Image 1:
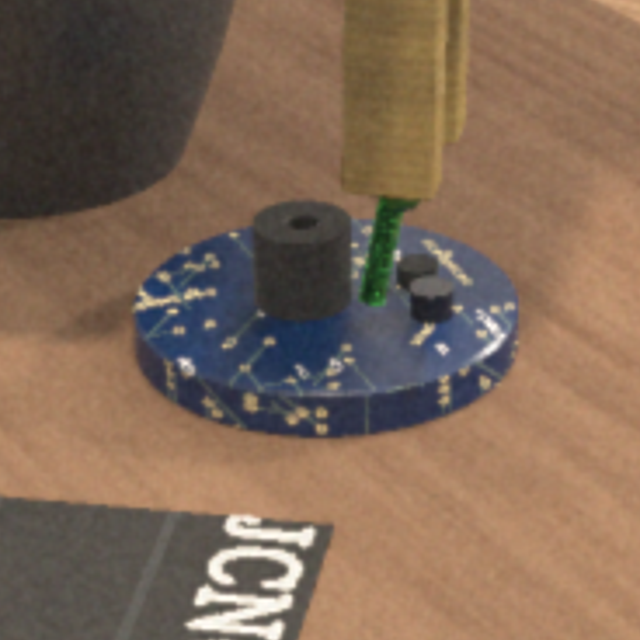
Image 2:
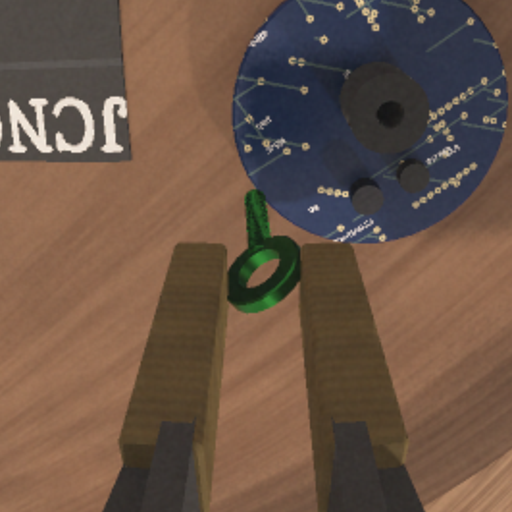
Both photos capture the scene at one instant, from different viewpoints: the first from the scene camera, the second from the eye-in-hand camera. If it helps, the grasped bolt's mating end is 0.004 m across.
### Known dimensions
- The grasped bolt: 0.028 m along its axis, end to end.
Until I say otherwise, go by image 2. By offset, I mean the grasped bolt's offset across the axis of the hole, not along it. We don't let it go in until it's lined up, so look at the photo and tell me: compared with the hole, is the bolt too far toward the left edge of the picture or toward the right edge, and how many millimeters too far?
Toward the left edge, 28 mm
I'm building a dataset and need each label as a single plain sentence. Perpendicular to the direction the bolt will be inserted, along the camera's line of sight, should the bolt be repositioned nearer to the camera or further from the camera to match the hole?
It should be repositioned nearer to the camera.
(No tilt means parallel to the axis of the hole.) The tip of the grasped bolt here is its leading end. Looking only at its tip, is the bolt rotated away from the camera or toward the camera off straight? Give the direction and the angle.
Toward the camera, 10.9°
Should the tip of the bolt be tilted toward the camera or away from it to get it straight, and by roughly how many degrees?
Away from the camera, 10.9°
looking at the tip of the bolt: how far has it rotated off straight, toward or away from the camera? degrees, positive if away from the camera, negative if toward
-10.9°
